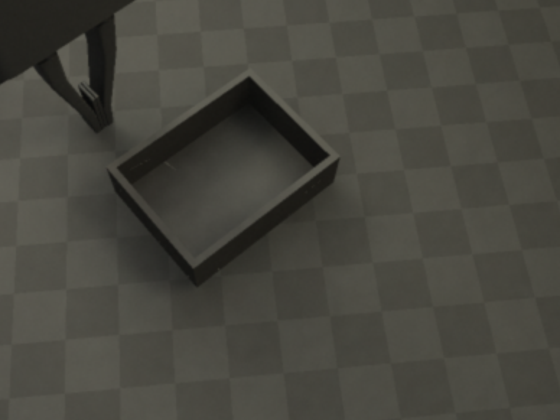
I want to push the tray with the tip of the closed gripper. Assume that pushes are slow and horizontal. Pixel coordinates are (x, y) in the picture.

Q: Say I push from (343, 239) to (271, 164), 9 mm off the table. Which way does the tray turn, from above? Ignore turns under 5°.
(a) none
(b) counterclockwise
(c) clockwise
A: b
